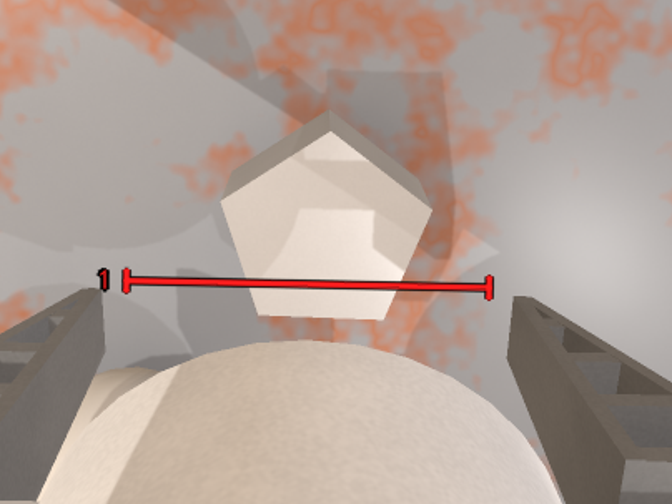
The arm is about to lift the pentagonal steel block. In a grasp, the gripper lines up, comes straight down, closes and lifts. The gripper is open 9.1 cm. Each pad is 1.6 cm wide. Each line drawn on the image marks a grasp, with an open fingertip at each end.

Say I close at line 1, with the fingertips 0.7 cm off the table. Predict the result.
It's held firmly, and lifts cleanly.
